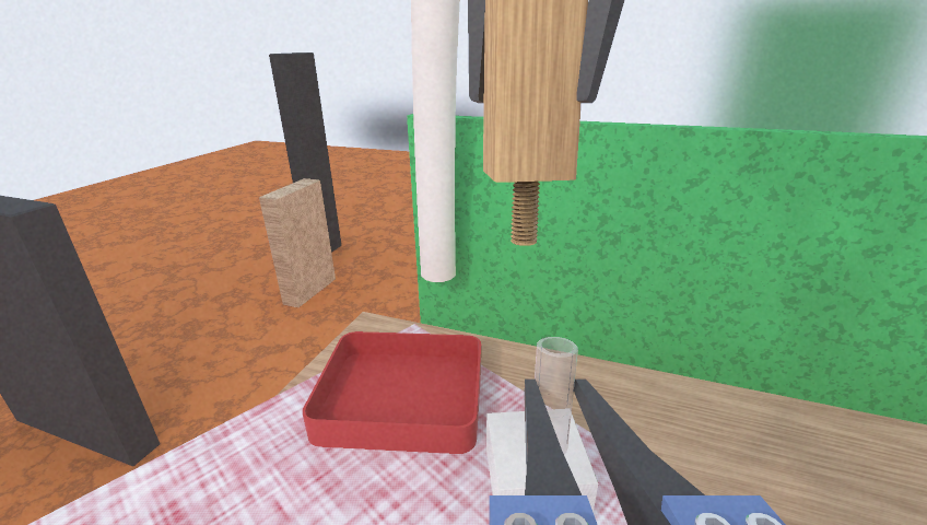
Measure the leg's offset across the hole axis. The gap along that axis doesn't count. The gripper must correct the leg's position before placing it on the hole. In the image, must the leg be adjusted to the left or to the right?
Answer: To the right
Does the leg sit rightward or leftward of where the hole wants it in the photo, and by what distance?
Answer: Leftward, 12.1 mm
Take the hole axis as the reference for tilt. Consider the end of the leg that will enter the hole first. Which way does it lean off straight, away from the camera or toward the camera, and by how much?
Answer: Away from the camera, 2°
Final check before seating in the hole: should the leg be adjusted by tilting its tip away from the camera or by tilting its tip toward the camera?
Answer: It should be adjusted by tilting its tip 2° toward the camera.
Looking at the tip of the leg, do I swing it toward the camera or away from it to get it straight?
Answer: Toward
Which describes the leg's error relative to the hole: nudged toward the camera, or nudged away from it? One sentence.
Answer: It's nudged away from the camera.
